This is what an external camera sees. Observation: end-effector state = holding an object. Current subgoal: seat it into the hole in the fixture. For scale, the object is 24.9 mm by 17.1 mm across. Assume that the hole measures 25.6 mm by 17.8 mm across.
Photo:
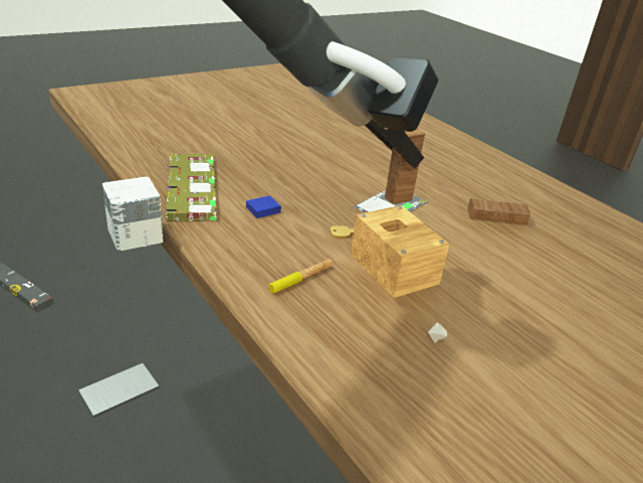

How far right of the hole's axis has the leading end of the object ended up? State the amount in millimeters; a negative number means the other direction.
0.2

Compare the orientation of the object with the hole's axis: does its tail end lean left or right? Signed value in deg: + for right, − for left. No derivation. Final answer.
0

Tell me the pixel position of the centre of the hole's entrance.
x=393, y=225

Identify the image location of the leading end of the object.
x=398, y=198

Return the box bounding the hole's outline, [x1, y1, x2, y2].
[378, 218, 408, 232]

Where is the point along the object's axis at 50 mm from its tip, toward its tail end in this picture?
x=406, y=151

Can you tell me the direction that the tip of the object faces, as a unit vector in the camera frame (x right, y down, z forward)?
[-0.09, 0.84, 0.54]

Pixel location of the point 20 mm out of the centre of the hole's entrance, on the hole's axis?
x=396, y=208

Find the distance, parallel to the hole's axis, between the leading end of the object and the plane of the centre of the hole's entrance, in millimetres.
31.3 mm

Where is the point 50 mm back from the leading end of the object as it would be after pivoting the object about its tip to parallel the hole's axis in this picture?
x=406, y=151

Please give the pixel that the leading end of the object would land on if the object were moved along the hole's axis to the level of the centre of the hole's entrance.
x=393, y=225
